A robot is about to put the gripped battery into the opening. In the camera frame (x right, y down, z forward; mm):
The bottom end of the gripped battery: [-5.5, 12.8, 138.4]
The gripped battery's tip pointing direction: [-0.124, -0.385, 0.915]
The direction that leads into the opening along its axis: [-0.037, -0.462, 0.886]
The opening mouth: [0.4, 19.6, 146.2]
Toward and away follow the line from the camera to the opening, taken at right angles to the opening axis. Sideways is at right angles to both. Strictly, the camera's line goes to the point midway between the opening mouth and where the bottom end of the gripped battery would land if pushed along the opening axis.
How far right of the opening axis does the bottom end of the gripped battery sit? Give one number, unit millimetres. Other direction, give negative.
-5.7

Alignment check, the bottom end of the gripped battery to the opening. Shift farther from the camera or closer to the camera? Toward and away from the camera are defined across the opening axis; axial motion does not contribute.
Farther

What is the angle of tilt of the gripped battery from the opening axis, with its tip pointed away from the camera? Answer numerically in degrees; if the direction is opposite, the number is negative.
4.6

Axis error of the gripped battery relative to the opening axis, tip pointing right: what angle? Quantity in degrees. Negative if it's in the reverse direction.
-5.1
